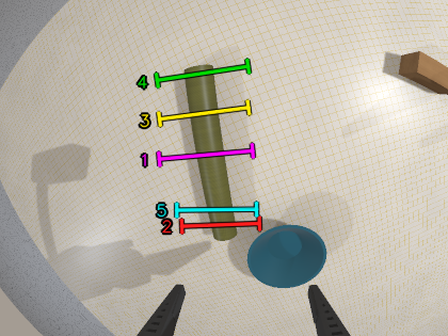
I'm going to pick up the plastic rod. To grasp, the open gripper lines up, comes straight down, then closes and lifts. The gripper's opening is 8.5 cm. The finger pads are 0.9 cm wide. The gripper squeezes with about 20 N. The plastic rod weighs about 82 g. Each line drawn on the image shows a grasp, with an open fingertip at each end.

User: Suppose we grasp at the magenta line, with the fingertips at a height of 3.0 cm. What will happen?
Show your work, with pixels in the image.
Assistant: Open fingertips: (159, 159) and (252, 150)
Way in: clear.
Between the pads: nothing. They close 0.3 cm short of it.
Answer: The fingers miss it, and close on air.
